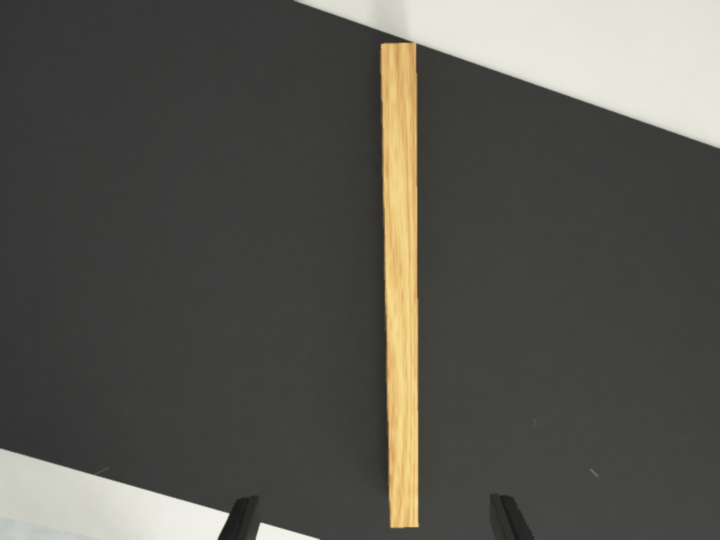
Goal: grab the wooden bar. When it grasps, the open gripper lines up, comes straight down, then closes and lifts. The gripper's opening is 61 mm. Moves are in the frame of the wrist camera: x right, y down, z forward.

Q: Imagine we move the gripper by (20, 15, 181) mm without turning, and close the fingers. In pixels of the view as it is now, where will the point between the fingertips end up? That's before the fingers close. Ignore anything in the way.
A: (400, 400)

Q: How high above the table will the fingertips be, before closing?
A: 8 mm

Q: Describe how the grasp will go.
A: It's held firmly, and lifts cleanly.

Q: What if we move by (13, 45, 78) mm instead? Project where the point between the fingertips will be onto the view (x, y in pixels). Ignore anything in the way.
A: (400, 532)

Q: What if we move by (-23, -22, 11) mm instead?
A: (293, 414)
